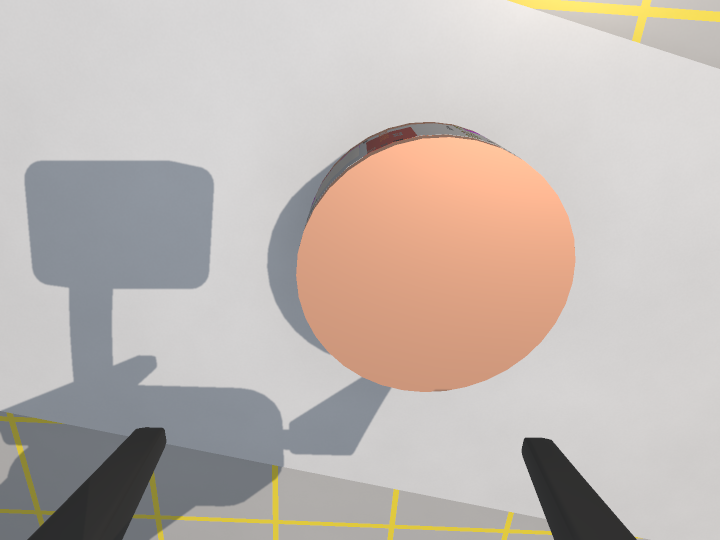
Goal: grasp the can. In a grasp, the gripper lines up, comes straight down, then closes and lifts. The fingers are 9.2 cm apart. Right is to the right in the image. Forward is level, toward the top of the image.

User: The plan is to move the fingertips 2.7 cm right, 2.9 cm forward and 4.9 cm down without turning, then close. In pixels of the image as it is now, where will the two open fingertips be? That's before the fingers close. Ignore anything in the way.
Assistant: (288, 259) and (569, 269)

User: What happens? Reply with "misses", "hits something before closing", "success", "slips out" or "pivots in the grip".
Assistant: success

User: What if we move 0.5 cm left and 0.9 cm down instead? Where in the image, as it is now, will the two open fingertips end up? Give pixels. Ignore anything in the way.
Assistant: (158, 412) and (494, 421)

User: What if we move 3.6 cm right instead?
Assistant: (305, 435) and (659, 444)

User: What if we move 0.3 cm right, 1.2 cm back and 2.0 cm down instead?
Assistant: (207, 420) and (508, 429)

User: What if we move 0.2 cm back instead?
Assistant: (166, 441) and (521, 450)

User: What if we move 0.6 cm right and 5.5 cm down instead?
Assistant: (239, 325) and (491, 333)
